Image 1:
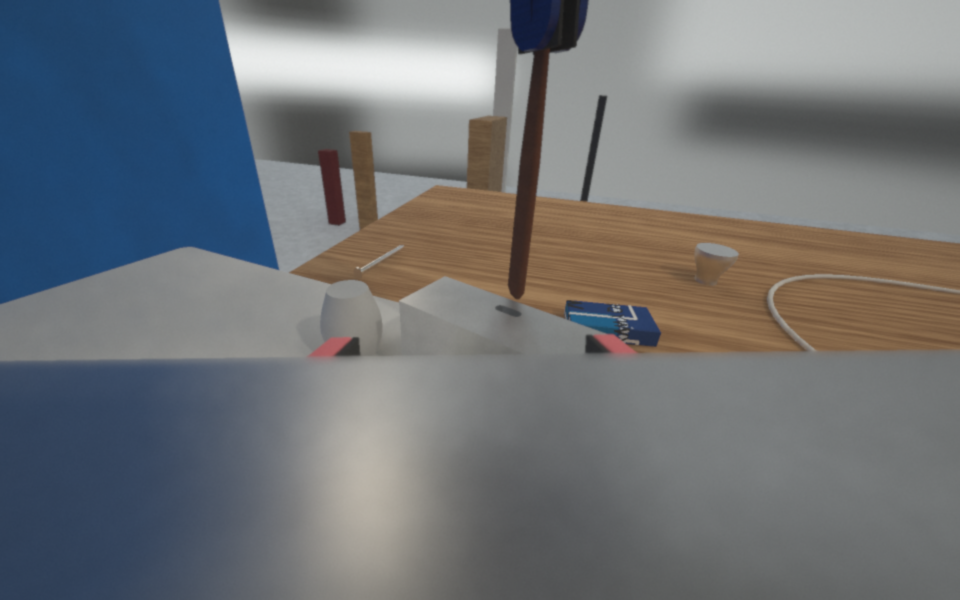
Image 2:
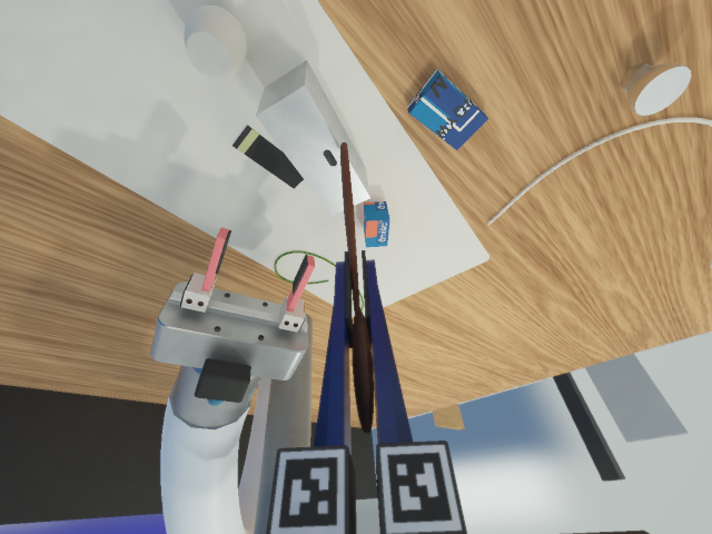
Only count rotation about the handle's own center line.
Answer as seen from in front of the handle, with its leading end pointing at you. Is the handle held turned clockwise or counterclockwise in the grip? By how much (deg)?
8° counterclockwise
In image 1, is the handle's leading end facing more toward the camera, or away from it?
away
